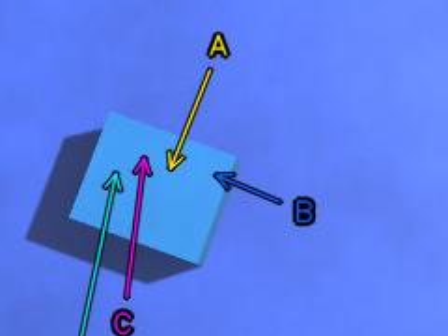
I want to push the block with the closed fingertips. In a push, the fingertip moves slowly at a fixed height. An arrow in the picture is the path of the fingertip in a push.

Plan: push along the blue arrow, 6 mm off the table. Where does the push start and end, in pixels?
From (280, 202) to (216, 175)

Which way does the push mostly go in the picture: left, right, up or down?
left

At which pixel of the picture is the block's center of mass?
(157, 190)

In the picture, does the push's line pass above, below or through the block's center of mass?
Above it

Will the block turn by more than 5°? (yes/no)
yes
